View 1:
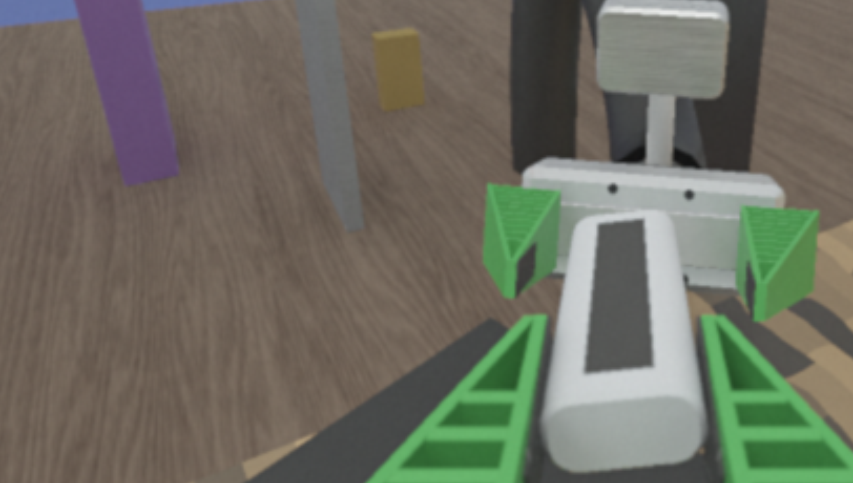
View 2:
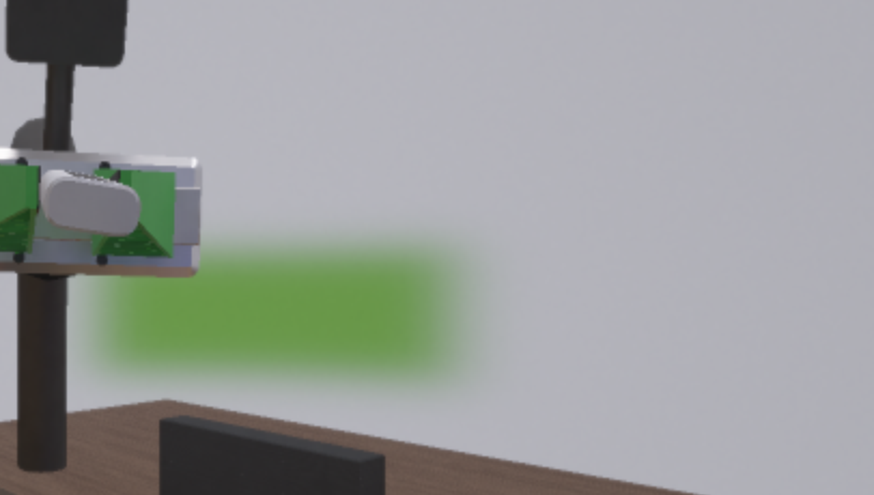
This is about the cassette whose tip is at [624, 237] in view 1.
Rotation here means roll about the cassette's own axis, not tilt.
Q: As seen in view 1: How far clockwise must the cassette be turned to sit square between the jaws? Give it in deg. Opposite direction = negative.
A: 6.6
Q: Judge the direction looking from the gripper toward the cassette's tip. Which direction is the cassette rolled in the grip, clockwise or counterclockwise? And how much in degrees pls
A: 6.6° counterclockwise
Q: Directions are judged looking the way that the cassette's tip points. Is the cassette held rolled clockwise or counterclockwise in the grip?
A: counterclockwise
